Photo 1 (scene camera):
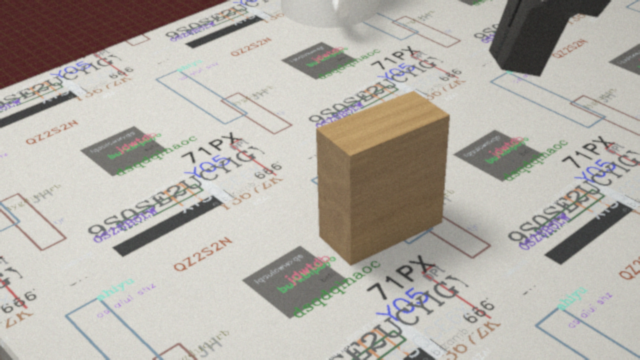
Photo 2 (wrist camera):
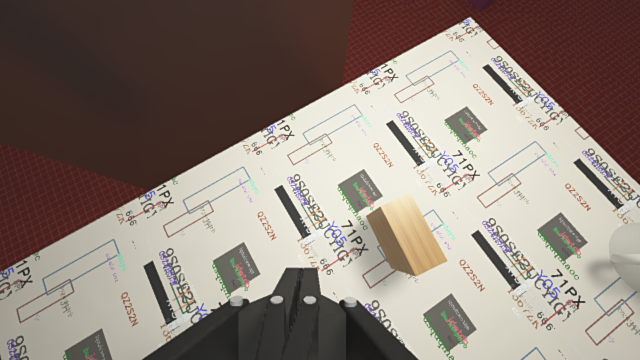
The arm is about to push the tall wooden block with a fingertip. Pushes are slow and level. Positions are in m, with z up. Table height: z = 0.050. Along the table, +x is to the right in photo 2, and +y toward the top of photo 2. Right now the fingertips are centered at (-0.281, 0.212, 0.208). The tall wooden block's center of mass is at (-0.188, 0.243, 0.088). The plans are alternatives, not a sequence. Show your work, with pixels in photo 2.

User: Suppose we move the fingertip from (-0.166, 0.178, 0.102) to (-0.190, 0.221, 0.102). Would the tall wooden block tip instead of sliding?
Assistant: Center of mass: (399, 234)
Path: (435, 305) to (404, 257)
The push is 0.052 m up, and the edge of the base is 0.033 m past the center of mass.
Tipping takes table friction over about 0.6, and most tables have less.
Answer: No.

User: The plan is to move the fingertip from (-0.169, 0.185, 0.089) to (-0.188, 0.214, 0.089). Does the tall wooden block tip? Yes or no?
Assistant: Center of mass: (399, 234)
Path: (425, 294) to (402, 264)
The push is 0.039 m up, and the edge of the base is 0.034 m past the center of mass.
Tipping takes table friction over about 0.9, and most tables have less.
Answer: No

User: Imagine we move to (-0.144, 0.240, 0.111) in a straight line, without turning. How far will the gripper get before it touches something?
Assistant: Path of the gripper's tip: (301, 284) to (453, 236)
Height above the table: 0.158 m to 0.061 m
After 0.142 m, a finger hits the tall wooden block at (442, 251).
Answer: About 0.142 m
